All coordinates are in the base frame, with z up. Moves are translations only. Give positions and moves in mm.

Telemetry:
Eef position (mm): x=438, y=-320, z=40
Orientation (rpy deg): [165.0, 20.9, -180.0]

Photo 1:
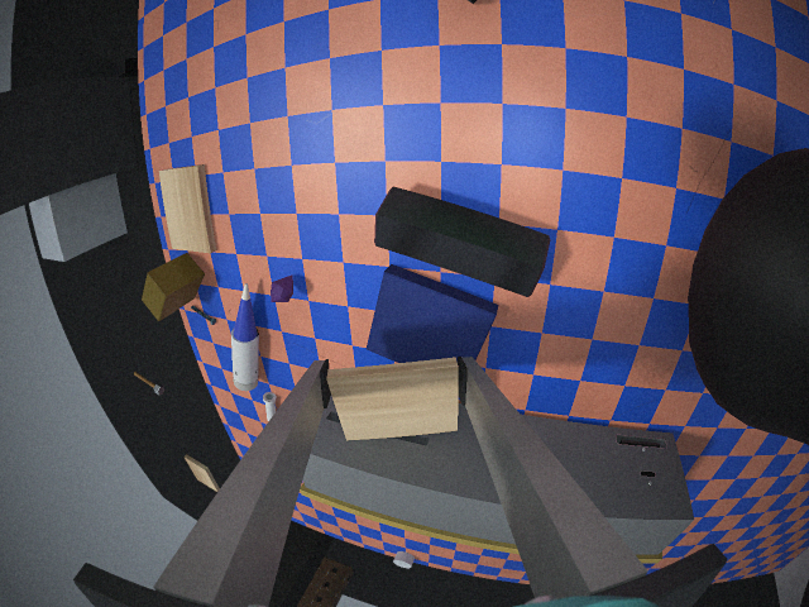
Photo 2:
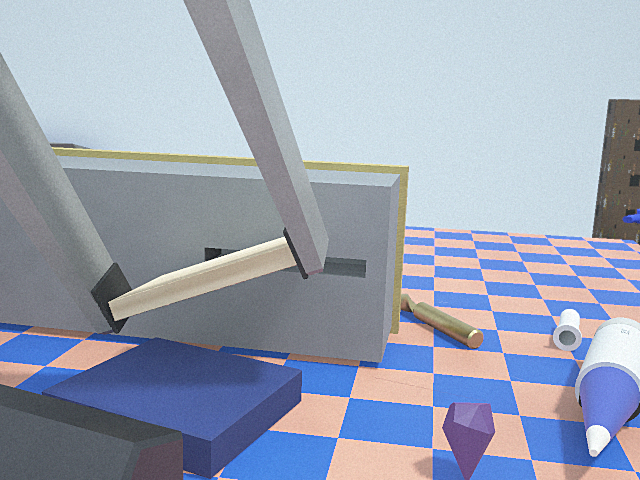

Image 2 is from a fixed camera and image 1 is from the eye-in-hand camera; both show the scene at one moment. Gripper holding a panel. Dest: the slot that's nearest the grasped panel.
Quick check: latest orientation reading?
[165.0, 20.9, -180.0]
